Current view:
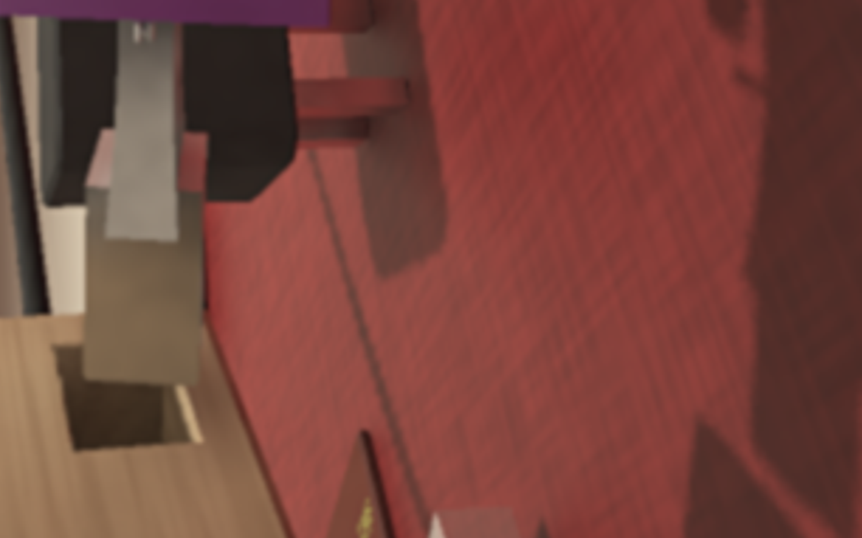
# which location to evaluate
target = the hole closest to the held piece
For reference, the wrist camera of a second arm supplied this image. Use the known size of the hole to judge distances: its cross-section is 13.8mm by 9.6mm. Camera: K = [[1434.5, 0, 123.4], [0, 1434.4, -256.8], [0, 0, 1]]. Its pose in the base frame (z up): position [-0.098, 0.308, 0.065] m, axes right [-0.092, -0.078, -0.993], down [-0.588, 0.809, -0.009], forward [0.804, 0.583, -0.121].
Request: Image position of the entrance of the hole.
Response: (122, 390)
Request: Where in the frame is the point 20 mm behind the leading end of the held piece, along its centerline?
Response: (150, 99)
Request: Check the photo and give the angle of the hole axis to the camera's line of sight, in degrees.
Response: 56.5 deg
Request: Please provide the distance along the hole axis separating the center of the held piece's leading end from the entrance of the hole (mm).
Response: 3.8 mm
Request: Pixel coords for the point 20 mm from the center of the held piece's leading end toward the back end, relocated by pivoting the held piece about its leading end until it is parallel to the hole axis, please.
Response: (153, 108)
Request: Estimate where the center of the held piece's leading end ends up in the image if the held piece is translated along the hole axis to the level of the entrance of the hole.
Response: (145, 387)
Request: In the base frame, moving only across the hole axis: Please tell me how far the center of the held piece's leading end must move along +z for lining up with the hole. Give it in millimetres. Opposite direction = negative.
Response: +1.8
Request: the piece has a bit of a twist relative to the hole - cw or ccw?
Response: cw
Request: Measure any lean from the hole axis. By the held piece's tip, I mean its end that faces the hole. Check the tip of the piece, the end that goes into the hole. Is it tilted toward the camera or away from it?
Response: Toward the camera
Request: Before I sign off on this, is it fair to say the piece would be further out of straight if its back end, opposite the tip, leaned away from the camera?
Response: Yes
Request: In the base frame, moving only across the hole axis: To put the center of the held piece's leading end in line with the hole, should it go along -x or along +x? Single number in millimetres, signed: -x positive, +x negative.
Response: +0.2
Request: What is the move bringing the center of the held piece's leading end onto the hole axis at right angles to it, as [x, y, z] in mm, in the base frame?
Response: [-0.2, -0.1, 1.8]
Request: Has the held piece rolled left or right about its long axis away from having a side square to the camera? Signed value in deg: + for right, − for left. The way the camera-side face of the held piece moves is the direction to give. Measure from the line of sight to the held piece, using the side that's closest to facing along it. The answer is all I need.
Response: -3.5
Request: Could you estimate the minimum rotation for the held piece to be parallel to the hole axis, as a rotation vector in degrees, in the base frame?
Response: [0, 0, -6]
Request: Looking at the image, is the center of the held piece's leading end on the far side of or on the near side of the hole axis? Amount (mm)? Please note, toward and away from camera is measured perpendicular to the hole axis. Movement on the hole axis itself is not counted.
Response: far side, 0.5 mm
